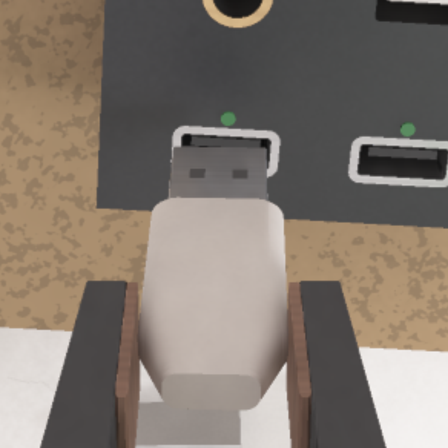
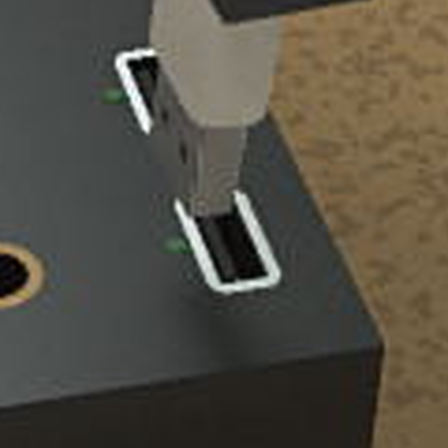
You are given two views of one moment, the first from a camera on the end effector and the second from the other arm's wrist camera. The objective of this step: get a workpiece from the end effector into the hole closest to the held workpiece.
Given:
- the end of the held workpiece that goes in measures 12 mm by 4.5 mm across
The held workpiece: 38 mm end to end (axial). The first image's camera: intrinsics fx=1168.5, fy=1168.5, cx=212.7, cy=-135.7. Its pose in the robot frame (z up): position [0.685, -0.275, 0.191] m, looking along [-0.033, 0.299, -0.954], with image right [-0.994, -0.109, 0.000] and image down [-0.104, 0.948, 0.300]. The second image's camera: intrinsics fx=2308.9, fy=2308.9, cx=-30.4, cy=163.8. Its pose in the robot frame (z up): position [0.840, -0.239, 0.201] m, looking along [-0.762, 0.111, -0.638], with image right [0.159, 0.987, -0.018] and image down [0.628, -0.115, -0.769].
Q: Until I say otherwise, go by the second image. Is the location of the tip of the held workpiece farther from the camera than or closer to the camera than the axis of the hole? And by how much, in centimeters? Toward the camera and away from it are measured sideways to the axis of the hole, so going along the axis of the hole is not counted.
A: Closer, 0.26 cm
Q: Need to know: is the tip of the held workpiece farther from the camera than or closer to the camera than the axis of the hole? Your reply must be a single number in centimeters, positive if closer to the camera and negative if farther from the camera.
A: 0.26
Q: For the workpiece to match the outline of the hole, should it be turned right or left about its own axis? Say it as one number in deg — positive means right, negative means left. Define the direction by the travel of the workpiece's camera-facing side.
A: -4
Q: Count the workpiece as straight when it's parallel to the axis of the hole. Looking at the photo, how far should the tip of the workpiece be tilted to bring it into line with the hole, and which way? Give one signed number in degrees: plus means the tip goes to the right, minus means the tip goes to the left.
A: 5°
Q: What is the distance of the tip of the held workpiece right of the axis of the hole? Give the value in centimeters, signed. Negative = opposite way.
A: -0.41
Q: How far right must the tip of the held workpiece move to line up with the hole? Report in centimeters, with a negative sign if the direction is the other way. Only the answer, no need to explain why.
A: 0.41
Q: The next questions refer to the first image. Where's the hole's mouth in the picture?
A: (225, 151)
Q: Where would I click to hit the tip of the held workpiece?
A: (219, 160)
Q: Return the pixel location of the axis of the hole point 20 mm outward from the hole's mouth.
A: (227, 238)
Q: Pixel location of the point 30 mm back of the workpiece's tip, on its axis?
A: (213, 334)
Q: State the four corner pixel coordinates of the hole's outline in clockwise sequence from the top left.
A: (181, 133), (271, 138), (268, 169), (179, 164)
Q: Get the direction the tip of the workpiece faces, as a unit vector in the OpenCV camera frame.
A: [0.03, -0.38, 0.92]
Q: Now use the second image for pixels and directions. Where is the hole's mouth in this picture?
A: (227, 240)
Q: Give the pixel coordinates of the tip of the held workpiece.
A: (188, 176)
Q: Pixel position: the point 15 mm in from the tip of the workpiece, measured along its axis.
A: (210, 52)
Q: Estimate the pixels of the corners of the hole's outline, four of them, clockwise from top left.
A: (186, 203), (233, 196), (270, 277), (221, 285)
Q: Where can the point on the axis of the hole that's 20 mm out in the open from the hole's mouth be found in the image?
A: (238, 80)
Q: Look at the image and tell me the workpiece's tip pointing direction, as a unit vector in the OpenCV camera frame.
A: [-0.07, 0.76, 0.64]
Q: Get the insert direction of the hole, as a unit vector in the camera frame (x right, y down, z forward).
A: [0.02, 0.77, 0.64]
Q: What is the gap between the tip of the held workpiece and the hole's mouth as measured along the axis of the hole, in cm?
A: 1.01 cm
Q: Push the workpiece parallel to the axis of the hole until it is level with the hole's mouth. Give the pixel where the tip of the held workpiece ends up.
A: (184, 254)
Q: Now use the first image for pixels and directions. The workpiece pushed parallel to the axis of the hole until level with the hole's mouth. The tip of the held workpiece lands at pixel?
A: (219, 120)
